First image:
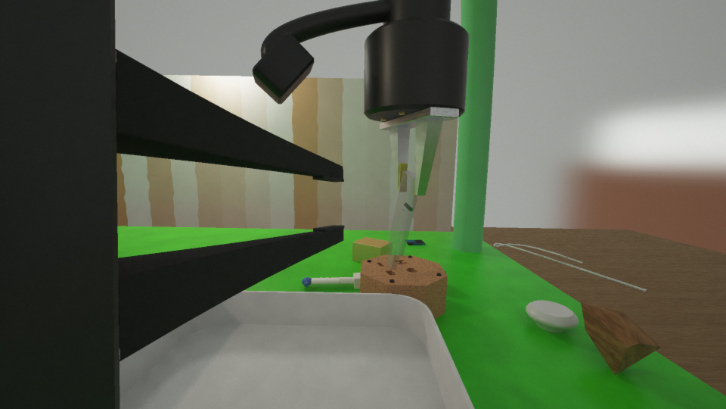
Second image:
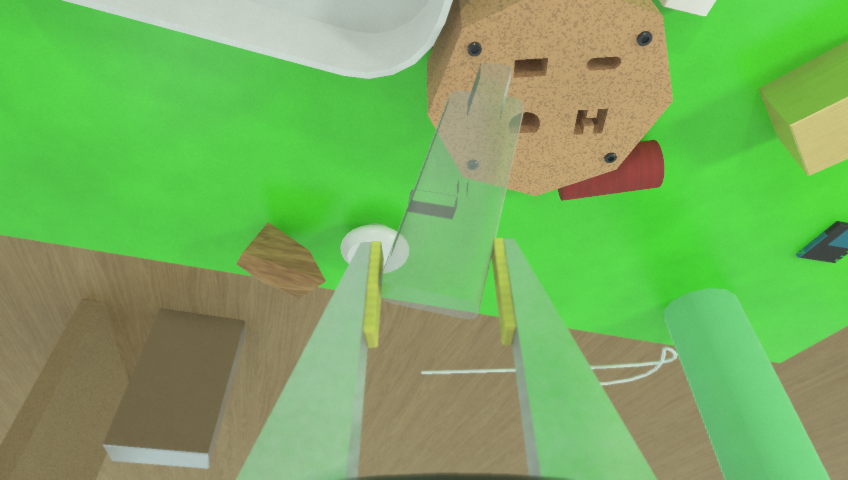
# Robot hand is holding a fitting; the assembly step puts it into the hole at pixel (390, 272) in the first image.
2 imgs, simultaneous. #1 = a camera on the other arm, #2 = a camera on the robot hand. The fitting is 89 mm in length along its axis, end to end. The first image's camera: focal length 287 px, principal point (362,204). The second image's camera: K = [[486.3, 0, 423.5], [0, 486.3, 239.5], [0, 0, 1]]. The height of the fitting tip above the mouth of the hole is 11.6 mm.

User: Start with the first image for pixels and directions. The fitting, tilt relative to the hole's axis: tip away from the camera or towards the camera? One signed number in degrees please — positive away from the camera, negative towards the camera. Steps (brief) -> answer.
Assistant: If it were straight, the fitting would be seen about 70° from end-on
It's seen about 58° from end-on
Its tail end leans 70 - 58 = 12° towards the camera, so its tip points away from the camera
Answer: 12

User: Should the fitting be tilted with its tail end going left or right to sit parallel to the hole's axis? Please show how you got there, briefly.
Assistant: Tip at (391,266)
50 mm back along its center line: (402,218)
If it were straight, that would be at (393,213)
The difference has a component of 9.2 px right
At about 1.14 px/mm, that's 9.2 / 1.14 = 8.1 mm
Its tail end leans asin(8.1 / 50) = 9° that way, so its tip points left
Answer: Left

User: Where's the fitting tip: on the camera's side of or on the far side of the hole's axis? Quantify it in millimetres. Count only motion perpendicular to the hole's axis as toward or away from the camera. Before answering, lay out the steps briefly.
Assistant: The first image: tip at (391,266), hole at (390,272)
The second image: tip at (496,70), hole at (530,68)
Let g be the gap along the axis, d the offset away from the first image's camera, and s the offset to the right in the first image
s ≈ 0.3 mm
In the first image it looks 5.4 mm out along the axis: 0.93 g + 0.36 d = 5.4
In the second image it looks -10.5 mm across the axis (right is positive): 0.69 d - 0.72 s = -10.5
Solving: g = 11.6 mm, d = -14.9 mm
Answer: Camera's side, 14.9 mm

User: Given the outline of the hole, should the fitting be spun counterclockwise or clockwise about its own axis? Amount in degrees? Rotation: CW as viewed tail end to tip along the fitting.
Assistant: Counterclockwise, 2°
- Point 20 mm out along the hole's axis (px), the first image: (391,253)
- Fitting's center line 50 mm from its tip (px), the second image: (464,177)
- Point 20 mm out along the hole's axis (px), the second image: (539,100)
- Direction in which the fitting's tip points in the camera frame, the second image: [0.26, -0.77, 0.59]
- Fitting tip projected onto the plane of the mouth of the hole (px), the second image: (492,53)
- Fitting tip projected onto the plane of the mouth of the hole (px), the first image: (390,278)
